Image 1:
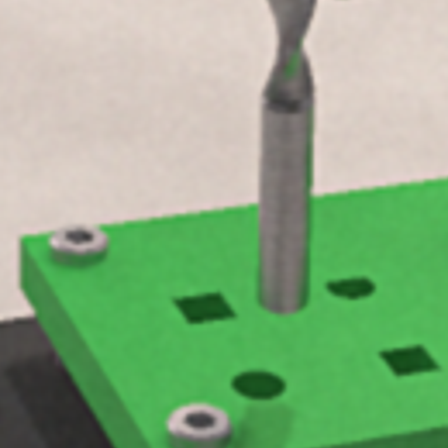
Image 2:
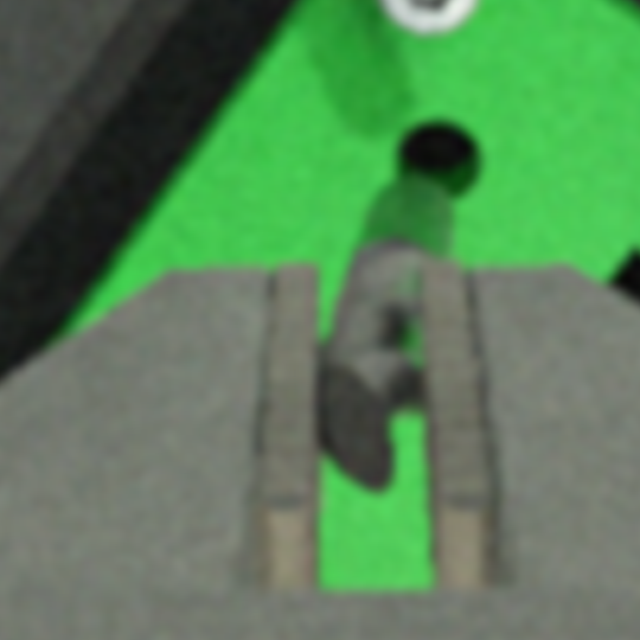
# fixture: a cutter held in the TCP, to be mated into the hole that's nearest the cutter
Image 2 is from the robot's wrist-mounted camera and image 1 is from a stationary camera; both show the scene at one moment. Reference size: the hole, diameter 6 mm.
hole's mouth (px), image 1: (258, 385)
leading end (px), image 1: (283, 302)
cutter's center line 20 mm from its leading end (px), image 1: (286, 149)
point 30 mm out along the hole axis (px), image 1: (275, 139)
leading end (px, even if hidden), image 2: (411, 219)
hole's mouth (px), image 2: (437, 161)
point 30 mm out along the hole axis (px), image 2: (448, 304)
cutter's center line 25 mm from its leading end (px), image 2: (395, 285)
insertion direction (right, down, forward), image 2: [0.10, -0.20, 0.97]
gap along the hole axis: 0.0108 m
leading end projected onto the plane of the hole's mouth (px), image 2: (410, 173)
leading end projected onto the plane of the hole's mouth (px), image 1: (276, 387)

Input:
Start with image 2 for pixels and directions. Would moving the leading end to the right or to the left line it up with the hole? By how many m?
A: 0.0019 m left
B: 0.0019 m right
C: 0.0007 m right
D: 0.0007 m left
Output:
B

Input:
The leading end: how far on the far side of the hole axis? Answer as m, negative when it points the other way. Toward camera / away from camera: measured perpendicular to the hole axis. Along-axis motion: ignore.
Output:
0.0007

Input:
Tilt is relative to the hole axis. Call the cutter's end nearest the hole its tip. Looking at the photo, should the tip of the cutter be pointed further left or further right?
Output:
It should be pointed further left.

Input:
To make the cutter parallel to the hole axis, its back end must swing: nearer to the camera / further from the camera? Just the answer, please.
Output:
further
